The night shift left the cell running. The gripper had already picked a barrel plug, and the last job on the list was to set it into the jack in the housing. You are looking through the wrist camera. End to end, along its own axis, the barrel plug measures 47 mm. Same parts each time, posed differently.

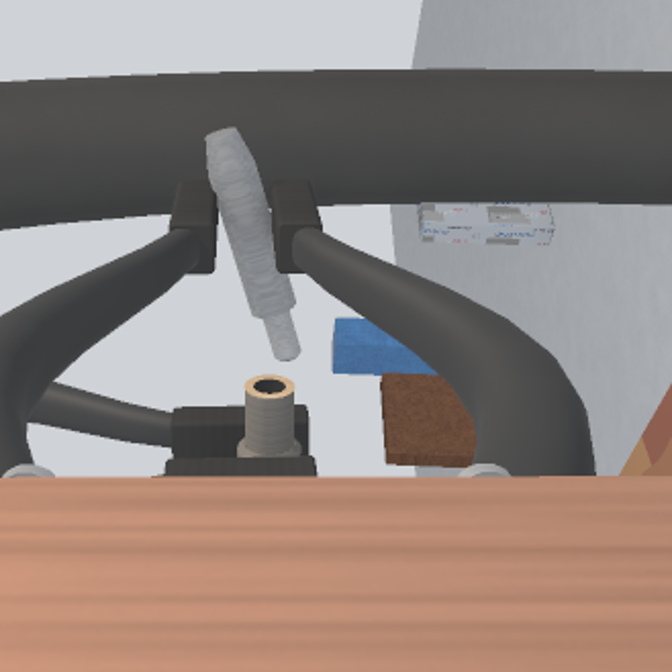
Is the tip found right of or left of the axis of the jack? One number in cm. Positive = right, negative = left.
0.4

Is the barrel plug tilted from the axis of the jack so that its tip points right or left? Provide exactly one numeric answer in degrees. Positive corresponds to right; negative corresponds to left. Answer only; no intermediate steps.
16

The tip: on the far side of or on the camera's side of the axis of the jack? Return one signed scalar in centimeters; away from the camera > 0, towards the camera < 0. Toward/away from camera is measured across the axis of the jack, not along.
0.6
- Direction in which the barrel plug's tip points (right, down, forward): [0.28, 0.92, 0.26]

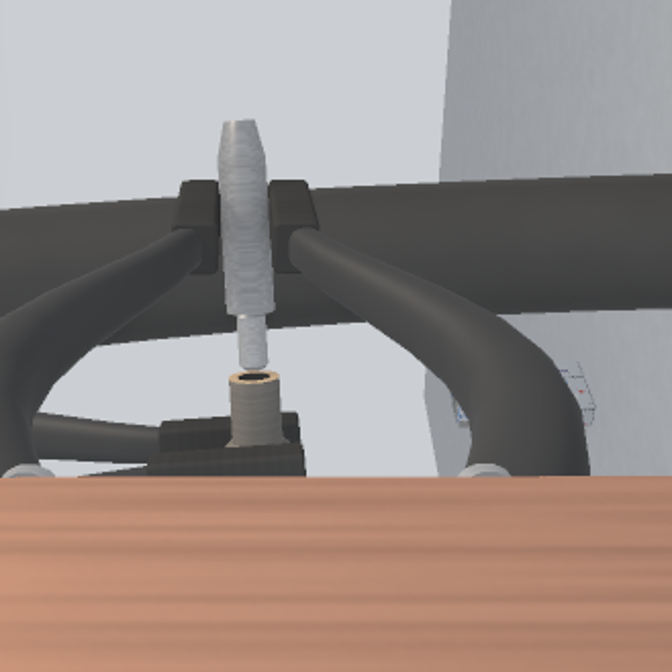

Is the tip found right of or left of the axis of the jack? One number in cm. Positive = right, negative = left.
0.0

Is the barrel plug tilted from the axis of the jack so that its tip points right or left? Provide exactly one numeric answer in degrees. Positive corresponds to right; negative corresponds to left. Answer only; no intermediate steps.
0

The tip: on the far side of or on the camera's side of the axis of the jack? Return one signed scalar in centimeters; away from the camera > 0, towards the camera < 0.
0.0
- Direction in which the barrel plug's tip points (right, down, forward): [0.06, 1.00, 0.05]

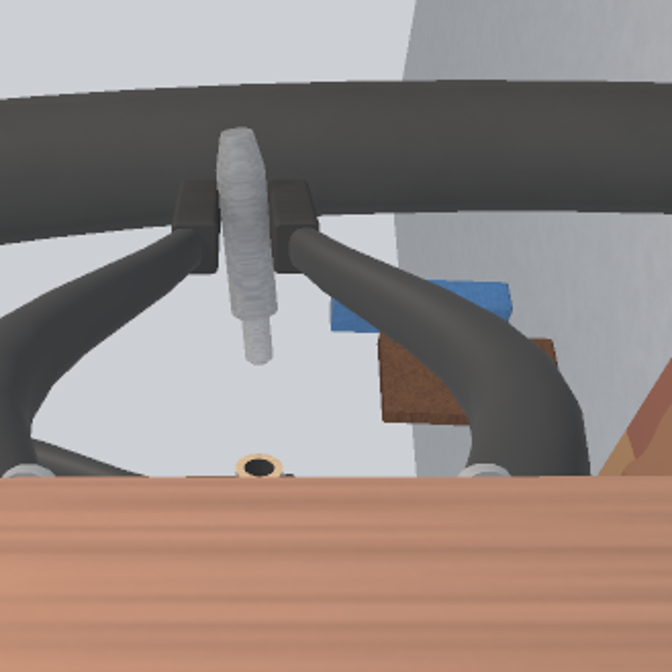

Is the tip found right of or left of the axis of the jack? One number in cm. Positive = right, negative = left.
0.0

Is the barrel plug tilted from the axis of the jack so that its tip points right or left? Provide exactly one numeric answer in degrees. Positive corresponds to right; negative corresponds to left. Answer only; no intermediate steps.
5

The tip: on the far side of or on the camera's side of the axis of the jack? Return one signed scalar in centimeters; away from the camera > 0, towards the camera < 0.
0.2
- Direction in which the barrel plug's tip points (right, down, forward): [0.10, 0.94, 0.31]
